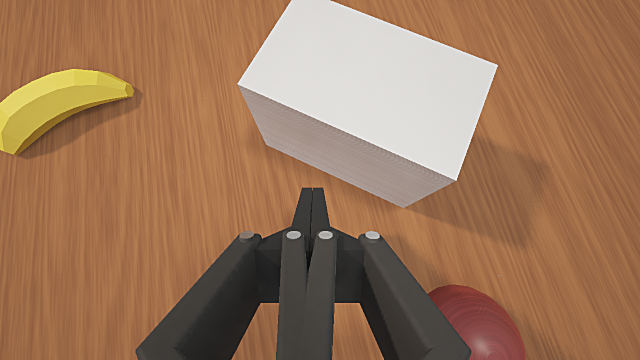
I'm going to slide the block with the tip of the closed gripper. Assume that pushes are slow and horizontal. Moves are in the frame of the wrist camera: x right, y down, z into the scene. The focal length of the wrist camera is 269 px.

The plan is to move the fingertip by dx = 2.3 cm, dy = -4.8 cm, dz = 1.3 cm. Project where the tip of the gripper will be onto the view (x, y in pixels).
[355, 117]

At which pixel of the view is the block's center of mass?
[358, 113]

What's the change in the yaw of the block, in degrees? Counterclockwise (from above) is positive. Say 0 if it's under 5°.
0
